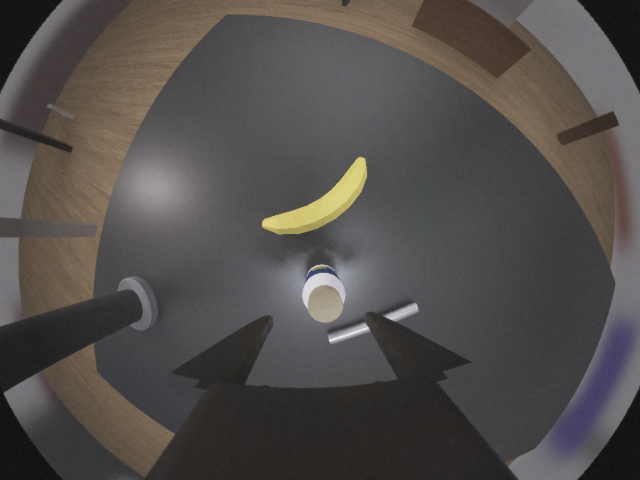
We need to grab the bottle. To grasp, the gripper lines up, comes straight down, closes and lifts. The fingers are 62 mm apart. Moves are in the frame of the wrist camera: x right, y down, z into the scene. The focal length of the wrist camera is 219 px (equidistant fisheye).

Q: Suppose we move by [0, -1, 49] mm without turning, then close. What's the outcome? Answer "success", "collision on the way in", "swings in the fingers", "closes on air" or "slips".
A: success

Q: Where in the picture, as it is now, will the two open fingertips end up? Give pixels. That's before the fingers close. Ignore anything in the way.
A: [285, 300] and [354, 297]
